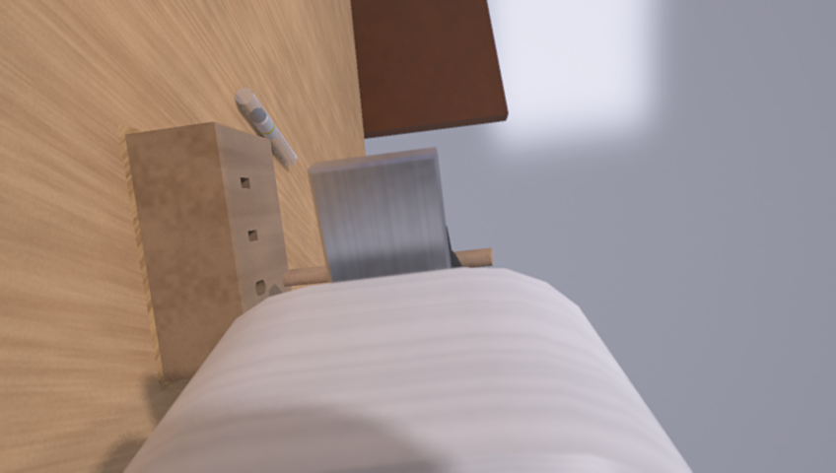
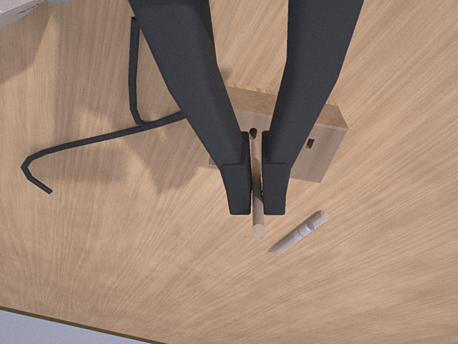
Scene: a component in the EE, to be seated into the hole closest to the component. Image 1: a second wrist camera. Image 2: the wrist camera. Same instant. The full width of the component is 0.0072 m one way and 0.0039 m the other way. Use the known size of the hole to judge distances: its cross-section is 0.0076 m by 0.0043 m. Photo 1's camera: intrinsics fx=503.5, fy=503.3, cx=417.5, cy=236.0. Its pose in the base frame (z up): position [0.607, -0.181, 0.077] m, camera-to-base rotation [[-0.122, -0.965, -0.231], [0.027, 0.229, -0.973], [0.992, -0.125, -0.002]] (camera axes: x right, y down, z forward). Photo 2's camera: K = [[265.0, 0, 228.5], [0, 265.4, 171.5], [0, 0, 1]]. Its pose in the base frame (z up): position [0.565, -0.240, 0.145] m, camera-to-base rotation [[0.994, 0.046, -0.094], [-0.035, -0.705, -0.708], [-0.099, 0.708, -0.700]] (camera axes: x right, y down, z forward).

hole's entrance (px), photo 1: [260, 287]
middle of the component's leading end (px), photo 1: [287, 277]
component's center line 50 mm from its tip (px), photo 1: [448, 261]
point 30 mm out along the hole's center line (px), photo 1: [357, 276]
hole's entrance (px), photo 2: [252, 133]
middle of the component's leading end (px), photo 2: [255, 145]
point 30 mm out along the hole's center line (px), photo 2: [251, 169]
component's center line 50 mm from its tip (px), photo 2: [257, 207]
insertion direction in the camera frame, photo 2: [0.09, -0.65, 0.76]
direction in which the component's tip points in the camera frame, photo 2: [0.06, -0.54, 0.84]
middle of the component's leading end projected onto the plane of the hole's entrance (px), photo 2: [255, 137]
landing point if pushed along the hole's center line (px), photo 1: [262, 280]

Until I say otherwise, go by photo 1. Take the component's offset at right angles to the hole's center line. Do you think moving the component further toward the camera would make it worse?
No

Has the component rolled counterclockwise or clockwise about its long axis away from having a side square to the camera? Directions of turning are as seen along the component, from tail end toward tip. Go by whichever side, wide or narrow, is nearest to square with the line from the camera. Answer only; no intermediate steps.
counterclockwise

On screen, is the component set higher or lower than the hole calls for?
higher

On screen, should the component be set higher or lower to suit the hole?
lower

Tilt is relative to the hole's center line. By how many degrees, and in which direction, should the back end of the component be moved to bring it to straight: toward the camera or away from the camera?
8.0°, away from the camera

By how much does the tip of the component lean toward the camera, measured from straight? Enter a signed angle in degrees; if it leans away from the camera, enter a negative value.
-8.0°

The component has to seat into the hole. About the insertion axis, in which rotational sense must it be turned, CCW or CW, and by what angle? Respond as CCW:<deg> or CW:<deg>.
CW:14.5

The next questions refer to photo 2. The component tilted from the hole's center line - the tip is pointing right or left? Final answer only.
left

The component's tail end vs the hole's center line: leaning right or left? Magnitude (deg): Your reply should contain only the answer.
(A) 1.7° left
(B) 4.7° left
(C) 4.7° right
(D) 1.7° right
D
